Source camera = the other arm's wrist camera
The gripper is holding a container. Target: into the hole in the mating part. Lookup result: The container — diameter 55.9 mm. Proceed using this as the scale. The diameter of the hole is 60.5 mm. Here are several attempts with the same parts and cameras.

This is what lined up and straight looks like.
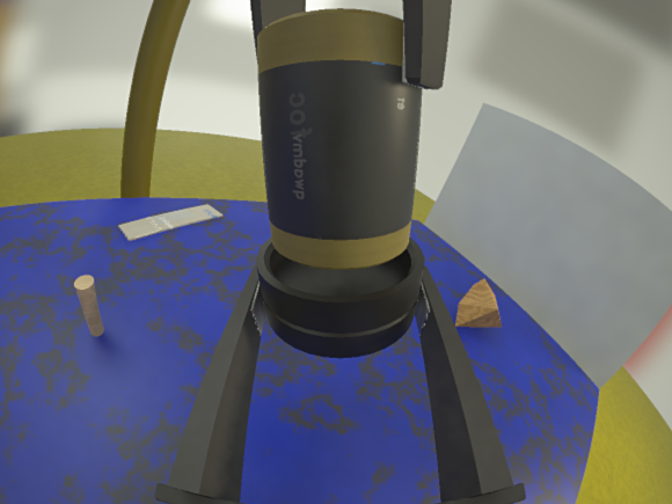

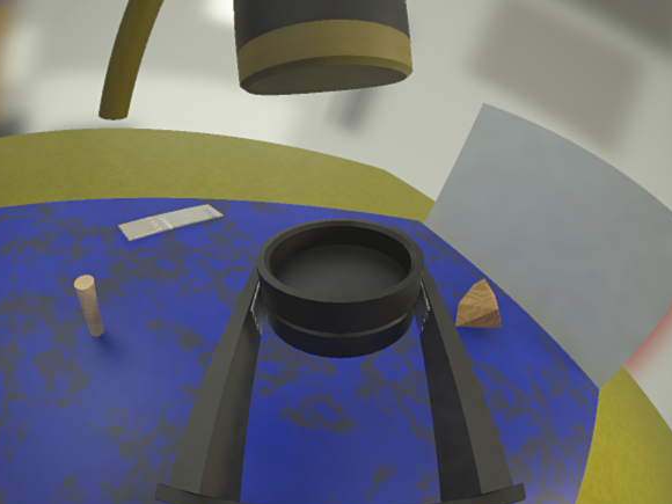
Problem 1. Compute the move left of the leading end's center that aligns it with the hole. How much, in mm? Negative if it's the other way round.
-4.6
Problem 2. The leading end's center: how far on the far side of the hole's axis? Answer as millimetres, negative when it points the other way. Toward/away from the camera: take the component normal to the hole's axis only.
-5.6
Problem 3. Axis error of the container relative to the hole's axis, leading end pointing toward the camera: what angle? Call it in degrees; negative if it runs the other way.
4
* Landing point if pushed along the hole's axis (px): (329, 256)
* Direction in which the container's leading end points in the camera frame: [0.08, 0.85, 0.52]

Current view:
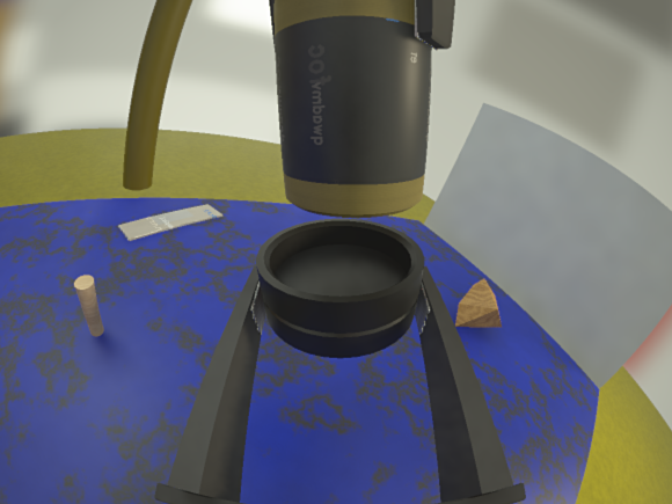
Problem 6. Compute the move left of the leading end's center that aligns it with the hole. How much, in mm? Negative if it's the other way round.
5.4
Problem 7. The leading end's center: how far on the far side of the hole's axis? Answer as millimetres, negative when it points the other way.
8.1
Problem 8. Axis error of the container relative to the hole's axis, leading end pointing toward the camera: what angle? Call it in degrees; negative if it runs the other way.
-2
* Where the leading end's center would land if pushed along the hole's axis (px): (352, 241)
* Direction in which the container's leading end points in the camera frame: [0.02, 0.81, 0.59]
